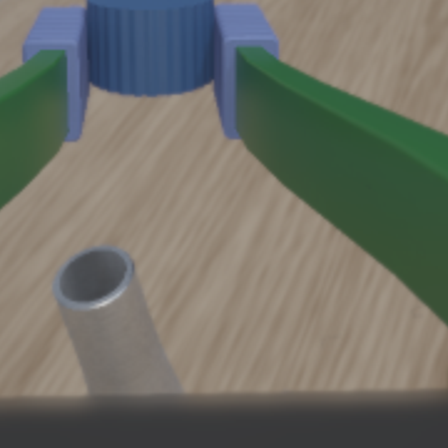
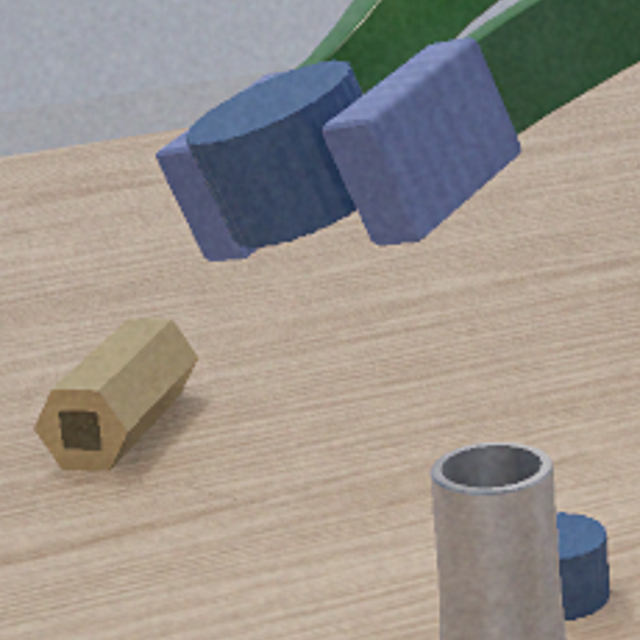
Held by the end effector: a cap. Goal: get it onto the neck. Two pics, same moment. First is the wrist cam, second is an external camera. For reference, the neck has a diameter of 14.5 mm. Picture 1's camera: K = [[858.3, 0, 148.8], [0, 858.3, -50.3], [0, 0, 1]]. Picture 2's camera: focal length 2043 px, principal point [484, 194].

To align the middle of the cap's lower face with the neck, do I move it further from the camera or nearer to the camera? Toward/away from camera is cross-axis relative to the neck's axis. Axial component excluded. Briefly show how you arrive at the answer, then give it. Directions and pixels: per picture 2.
Picture 2: bottom at [314, 204], neck at [491, 466]
Picture 1: bottom at [151, 76], neck at [92, 275]
Let g be the gap along the axis, d the offset away from picture 2's camera, and s the offset to the right in picture 2
s ≈ -18.1 mm
In picture 2 it looks 31.4 mm out along the axis: 0.91 g + 0.41 d + 0.02 s = 31.4
In picture 1 it looks 24.8 mm out along the axis: 0.76 g - 0.59 d - 0.28 s = 24.8
Solving: g = 31.6 mm, d = 7.3 mm
=> Nearer
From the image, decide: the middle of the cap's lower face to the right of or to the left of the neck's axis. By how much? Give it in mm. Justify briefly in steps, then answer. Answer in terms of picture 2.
Bottom at [314, 204], neck at [491, 466]
Gap along the axis ≈ 31.6 mm
Pushed straight on, it lands at [337, 454]
Its miss has a component of 152.2 px to the left
Scale that way ≈ 8.43 px/mm
Offset = 152.2 / 8.43 = 18.1 mm
=> 18.1 mm left
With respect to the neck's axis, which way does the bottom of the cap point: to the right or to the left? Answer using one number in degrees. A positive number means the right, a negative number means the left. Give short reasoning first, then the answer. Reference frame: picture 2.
Bottom at [314, 204]
10 mm back along its center line: [279, 127]
If it were straight, that would be at [307, 120]
The difference has a component of 28.0 px to the left
At about 8.78 px/mm, that's 28.0 / 8.78 = 3.2 mm
Its top leans asin(3.2 / 10) = 19° that way, so its bottom points to the right
=> 19
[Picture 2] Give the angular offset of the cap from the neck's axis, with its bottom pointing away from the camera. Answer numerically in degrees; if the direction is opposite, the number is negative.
2
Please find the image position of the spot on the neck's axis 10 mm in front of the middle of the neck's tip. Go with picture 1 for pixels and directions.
[76, 229]
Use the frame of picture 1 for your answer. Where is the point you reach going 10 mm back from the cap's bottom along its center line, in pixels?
[150, 16]
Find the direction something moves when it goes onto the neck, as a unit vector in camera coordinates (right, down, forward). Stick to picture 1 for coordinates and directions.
[0.24, 0.89, 0.38]
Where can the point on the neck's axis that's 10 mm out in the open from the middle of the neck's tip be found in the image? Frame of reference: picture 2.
[486, 386]
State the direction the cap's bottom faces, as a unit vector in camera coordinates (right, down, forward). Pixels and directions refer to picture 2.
[0.38, 0.87, 0.31]
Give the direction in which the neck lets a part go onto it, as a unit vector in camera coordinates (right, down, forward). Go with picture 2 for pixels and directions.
[0.06, 0.96, 0.29]
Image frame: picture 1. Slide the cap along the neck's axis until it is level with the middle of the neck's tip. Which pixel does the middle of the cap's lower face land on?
[194, 226]
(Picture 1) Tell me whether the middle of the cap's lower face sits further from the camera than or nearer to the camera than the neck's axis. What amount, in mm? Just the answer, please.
2.9 mm further
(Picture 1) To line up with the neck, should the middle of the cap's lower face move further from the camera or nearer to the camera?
Nearer
